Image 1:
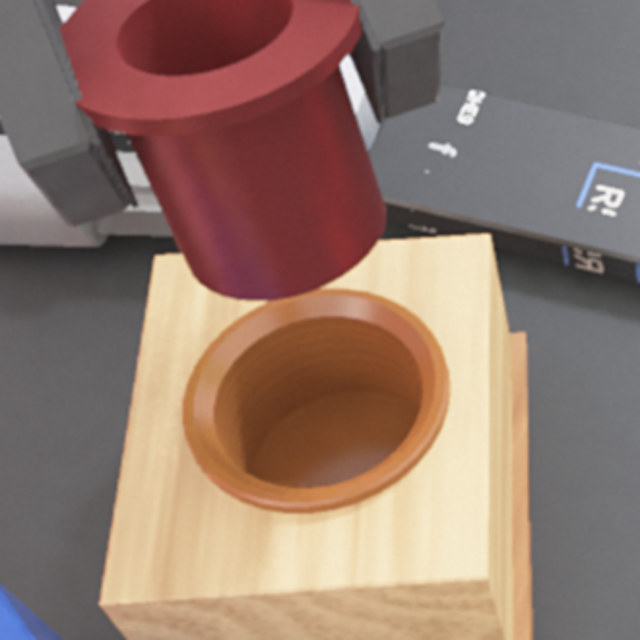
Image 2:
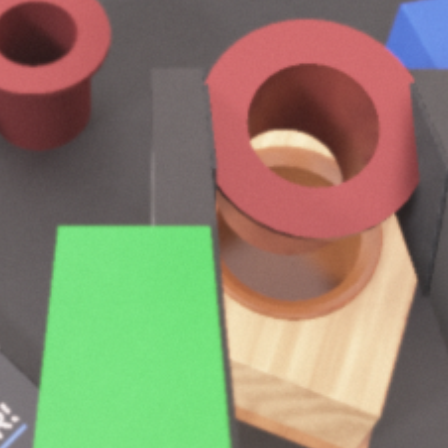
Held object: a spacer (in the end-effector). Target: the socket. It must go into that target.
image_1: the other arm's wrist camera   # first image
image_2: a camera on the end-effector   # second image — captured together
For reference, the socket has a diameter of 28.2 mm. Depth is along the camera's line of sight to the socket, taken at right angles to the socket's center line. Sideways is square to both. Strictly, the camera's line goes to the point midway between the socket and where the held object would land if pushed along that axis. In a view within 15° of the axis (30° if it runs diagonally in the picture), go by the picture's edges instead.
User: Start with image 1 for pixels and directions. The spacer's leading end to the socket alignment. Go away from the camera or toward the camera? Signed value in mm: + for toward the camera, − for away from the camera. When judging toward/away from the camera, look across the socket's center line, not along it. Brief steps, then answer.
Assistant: Image 1: leading end at [286, 231], socket at [315, 390]
Image 2: leading end at [286, 183], socket at [289, 226]
Let g be the gap along the axis, d the offset away from image 1's camera, and s the offset to the right in image 1
s ≈ 3.8 mm
In image 1 it looks 18.9 mm out along the axis: 0.61 g + 0.79 d - 0.01 s = 18.9
In image 2 it looks 6.7 mm out along the axis: 0.43 g - 0.86 d - 0.27 s = 6.7
Solving: g = 25.9 mm, d = 4.0 mm
Answer: 4.0
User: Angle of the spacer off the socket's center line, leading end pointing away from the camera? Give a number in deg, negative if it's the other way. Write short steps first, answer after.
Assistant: If it were straight, the spacer would be seen about 44° from end-on
It's seen about 53° from end-on
Its tail end leans 53 - 44 = 9° away from the camera, so its leading end points toward the camera
Answer: -9
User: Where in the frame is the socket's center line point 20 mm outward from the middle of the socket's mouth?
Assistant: [276, 296]
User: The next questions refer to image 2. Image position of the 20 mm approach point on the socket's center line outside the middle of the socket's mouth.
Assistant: [303, 178]
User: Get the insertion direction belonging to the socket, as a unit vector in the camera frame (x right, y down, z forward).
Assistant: [0.00, 0.54, 0.84]
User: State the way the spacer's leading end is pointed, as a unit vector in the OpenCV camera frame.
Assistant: [-0.01, 0.39, 0.92]
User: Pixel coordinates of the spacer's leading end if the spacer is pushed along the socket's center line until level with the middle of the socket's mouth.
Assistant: [269, 245]
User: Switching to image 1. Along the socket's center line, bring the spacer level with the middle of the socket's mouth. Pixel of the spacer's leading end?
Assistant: [333, 359]
